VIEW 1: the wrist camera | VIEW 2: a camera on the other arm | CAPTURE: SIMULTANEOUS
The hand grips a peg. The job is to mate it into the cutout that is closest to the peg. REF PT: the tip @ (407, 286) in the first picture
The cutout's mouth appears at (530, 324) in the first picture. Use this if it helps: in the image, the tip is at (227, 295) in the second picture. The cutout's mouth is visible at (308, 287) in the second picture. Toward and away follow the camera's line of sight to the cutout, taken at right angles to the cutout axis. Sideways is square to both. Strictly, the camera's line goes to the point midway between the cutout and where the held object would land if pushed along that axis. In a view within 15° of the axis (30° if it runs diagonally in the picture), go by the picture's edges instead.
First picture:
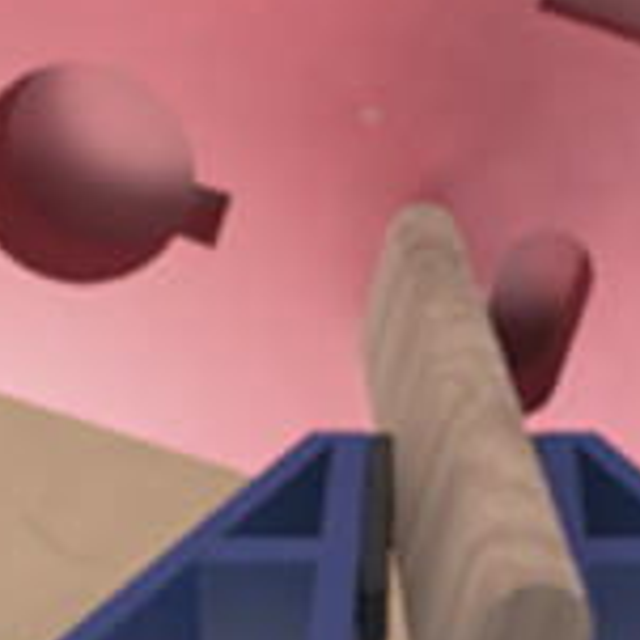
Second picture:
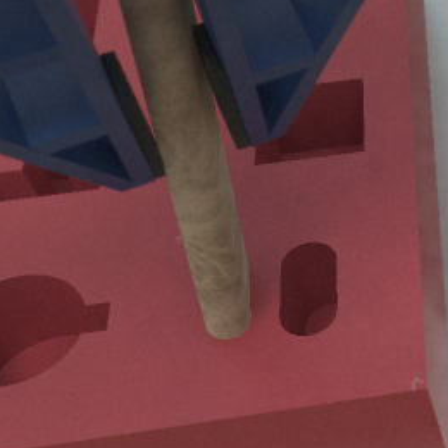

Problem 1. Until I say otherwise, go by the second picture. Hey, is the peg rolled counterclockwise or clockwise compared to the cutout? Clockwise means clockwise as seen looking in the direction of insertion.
counterclockwise

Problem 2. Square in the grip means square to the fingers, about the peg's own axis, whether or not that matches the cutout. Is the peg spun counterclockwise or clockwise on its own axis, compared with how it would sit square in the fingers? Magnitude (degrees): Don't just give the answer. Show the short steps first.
Across its tip, its midline runs from (205, 297) to (249, 293)
Square in the fingers, that would run from (206, 302) to (248, 288)
So it's rolled about 17° clockwise
Answer: clockwise, 17°

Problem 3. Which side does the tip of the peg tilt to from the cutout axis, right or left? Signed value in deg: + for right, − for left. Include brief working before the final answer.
Tip at (227, 295)
50 mm back along its center line: (166, 37)
If it were straight, that would be at (99, 23)
The difference has a component of 57.0 px right
At about 9.59 px/mm, that's 57.0 / 9.59 = 5.9 mm
Its rear end leans asin(5.9 / 50) = 7° that way, so its tip points left
Answer: -7

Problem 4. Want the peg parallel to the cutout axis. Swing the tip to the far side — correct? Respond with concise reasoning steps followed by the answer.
If it were straight, the peg would be seen about 42° from end-on
It's seen about 36° from end-on
Its rear end leans 42 - 36 = 6° to the near side, so its tip points to the far side
Answer: no

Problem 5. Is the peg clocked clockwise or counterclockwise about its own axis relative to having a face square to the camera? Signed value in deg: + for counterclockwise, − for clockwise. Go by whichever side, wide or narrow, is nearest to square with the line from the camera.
-9
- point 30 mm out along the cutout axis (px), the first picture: (541, 436)
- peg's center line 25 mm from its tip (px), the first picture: (436, 404)
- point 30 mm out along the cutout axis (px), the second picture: (251, 141)
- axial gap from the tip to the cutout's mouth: 0.9 mm
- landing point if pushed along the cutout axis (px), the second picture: (229, 299)
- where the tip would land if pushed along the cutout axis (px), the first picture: (407, 284)

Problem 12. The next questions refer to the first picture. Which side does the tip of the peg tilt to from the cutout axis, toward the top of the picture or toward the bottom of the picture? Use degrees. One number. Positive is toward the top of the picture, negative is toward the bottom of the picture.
6

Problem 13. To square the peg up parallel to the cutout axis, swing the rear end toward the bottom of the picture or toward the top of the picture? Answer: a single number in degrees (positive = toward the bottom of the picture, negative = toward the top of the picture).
-6

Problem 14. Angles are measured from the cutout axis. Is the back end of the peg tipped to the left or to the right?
right

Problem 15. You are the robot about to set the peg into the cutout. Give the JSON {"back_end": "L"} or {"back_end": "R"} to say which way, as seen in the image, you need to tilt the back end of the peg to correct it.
{"back_end": "L"}
